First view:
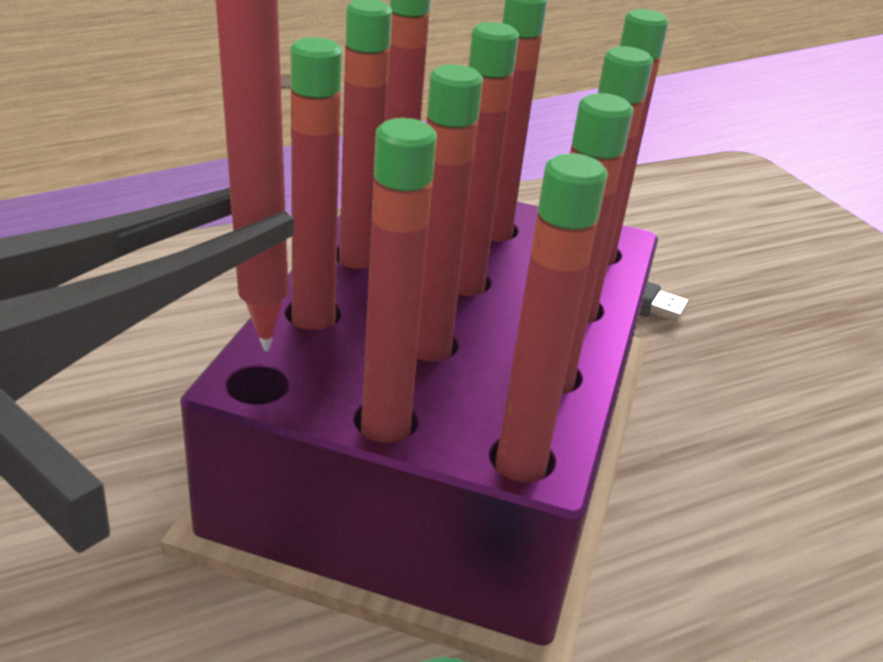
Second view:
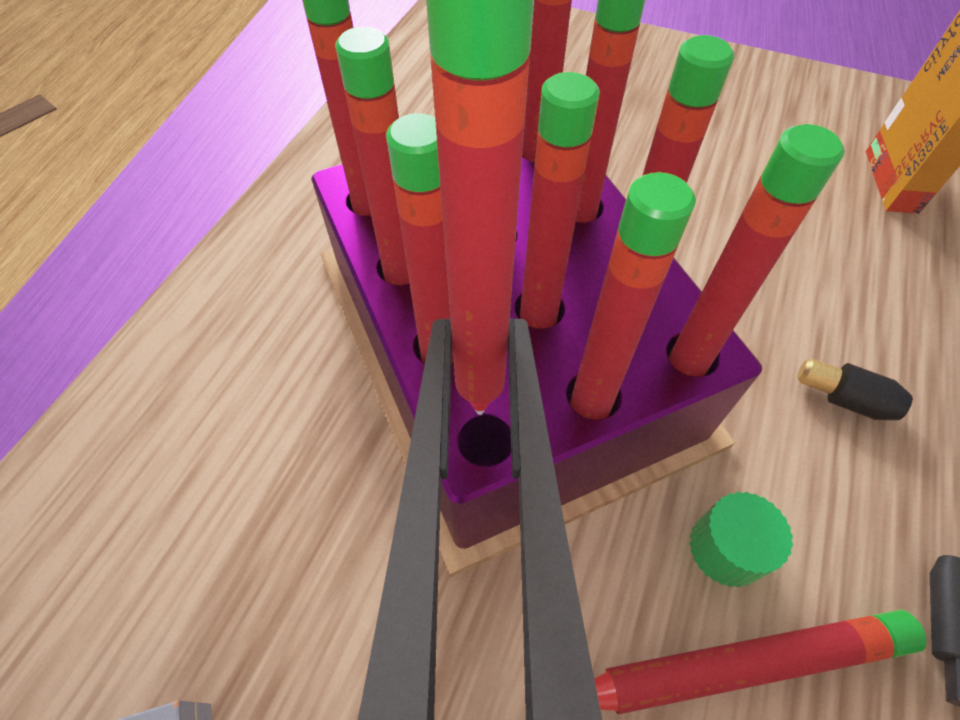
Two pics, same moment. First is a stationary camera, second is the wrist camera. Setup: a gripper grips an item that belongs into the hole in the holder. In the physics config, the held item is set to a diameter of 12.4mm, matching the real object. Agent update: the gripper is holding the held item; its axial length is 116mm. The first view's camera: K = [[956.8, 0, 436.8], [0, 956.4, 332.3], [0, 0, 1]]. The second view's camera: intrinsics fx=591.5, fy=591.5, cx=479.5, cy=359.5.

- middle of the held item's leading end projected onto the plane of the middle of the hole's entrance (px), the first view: [267, 373]
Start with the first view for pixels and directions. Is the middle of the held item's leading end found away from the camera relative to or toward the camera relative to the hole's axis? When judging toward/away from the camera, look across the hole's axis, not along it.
away
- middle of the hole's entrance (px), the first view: [258, 384]
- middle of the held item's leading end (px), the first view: [266, 349]
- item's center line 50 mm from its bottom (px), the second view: [479, 308]
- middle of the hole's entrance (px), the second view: [485, 439]
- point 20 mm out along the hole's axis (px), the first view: [256, 321]
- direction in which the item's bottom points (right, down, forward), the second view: [0.00, 0.50, 0.86]
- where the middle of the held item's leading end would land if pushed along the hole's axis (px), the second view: [480, 425]
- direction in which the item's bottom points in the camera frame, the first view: [-0.06, 0.79, 0.60]
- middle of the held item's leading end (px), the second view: [480, 412]
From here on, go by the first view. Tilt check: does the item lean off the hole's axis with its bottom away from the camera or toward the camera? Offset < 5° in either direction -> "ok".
ok
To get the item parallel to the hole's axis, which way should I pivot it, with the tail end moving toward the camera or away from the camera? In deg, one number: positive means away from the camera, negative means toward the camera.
+1
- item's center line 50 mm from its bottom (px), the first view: [256, 176]
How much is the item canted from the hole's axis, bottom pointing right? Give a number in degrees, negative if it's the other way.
+1
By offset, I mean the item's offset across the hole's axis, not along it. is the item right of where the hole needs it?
yes
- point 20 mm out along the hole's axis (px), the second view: [486, 407]
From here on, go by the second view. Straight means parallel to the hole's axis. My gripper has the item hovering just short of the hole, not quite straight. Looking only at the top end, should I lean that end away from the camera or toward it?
Away from the camera.
